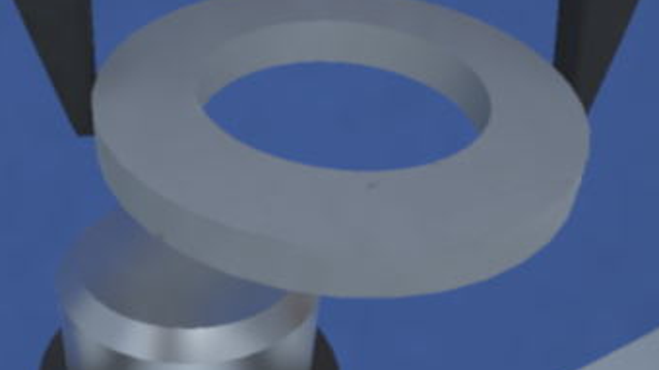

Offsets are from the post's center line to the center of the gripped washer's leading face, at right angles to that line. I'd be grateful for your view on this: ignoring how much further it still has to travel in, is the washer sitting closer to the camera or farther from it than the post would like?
farther

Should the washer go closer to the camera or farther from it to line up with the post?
Closer

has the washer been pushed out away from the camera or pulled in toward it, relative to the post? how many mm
pushed out away from the camera, 6 mm

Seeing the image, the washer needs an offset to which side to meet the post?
The left

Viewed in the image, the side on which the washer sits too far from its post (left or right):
Right

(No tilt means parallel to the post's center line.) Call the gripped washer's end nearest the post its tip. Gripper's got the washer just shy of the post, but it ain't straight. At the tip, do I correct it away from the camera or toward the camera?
Toward

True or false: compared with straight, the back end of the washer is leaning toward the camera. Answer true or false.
true
